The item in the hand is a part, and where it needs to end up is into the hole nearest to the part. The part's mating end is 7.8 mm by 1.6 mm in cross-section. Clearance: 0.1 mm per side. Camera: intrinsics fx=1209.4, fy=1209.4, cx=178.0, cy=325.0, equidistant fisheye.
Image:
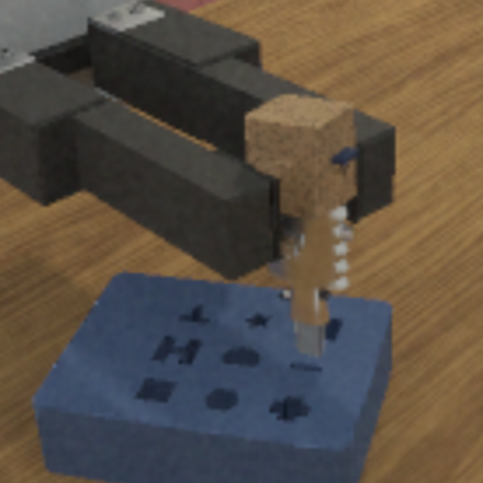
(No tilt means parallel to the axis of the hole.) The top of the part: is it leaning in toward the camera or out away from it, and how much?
Out away from the camera, 6 degrees
